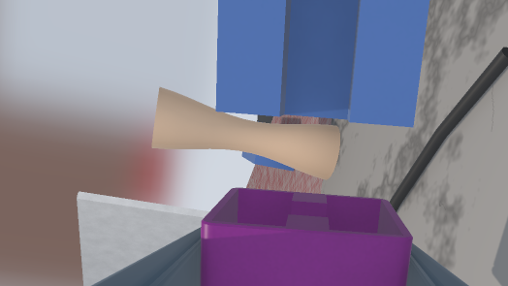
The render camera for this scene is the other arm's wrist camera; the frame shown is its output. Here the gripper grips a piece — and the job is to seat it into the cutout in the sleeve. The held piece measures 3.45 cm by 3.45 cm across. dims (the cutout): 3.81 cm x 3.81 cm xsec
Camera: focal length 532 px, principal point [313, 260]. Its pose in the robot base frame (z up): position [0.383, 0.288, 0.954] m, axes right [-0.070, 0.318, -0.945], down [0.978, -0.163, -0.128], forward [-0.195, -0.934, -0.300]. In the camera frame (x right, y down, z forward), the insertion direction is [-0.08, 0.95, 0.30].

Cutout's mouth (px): [308, 208]
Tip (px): [316, 116]
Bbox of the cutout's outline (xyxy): [212, 189, 400, 233]
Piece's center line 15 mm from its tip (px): [322, 37]
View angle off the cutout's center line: 78 degrees
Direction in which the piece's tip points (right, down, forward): [-0.08, 0.95, 0.30]
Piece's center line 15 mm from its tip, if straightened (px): [322, 37]
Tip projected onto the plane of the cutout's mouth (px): [308, 216]
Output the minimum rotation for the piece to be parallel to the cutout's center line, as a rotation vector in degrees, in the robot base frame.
[0, 0, 0]
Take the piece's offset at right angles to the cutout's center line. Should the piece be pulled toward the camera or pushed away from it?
pushed
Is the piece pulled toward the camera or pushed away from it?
pulled
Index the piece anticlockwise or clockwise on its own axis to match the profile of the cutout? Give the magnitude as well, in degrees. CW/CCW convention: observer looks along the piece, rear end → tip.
Anticlockwise, 1 degree
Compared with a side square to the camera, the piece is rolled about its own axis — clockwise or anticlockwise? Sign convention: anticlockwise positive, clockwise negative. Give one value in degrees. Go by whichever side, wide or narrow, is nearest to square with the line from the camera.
-1
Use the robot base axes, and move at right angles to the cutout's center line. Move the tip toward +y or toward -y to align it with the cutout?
-y
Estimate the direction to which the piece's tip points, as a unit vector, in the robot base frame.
[0.88, -0.46, -0.14]
